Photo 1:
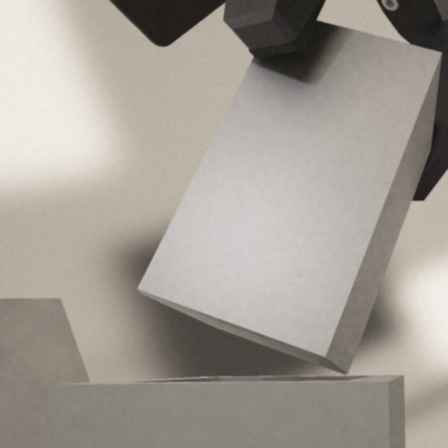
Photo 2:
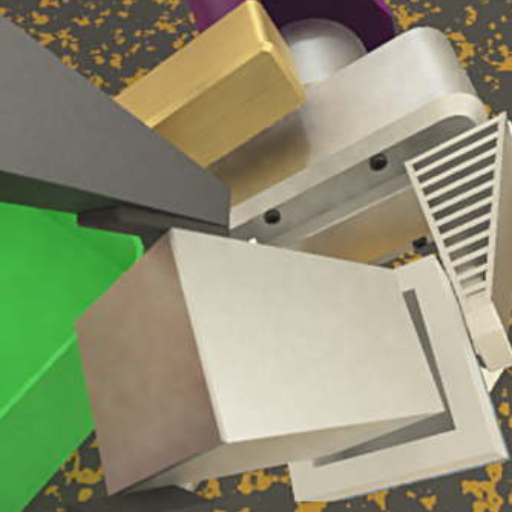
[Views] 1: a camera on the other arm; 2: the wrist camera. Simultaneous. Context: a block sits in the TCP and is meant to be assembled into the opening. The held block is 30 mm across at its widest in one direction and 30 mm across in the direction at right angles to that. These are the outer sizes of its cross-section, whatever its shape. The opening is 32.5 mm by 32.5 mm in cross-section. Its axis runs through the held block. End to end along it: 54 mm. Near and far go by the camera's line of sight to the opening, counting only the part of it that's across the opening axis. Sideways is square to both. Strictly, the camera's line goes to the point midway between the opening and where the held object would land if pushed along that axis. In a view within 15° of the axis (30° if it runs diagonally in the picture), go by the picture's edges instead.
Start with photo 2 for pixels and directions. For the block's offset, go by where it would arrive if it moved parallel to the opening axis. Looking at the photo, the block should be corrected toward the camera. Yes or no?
No
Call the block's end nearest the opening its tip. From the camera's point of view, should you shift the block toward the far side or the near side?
The far side
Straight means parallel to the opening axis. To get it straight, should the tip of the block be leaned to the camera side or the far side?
Lean it 10° to the far side.
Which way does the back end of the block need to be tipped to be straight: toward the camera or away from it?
The back end needs to be tipped toward the camera.
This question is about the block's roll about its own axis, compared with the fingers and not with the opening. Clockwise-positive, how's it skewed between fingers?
-28°
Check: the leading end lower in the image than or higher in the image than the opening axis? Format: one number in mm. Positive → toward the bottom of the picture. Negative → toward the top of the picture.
-2.1
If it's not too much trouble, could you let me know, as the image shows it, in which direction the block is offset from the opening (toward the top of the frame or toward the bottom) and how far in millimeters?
Toward the top of the frame, 2.1 mm
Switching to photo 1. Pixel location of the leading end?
(257,340)
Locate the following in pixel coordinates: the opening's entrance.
(269,378)
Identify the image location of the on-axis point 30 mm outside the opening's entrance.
(274,212)
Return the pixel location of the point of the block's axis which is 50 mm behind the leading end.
(357,104)
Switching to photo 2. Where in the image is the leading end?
(361,366)
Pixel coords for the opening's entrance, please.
(363,378)
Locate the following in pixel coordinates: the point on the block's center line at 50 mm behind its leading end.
(160,371)
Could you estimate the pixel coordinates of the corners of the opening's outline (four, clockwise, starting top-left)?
(286,335), (414,287), (456,429), (313,468)
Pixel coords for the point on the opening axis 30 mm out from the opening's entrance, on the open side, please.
(308,347)
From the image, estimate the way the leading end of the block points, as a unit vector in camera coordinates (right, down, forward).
[0.68, 0.00, 0.73]
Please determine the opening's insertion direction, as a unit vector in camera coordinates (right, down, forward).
[0.43, 0.22, 0.87]
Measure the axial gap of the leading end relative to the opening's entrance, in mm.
6.6 mm
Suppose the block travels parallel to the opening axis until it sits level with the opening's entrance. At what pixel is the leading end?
(371,372)
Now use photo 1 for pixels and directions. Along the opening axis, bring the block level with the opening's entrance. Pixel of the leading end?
(256,378)
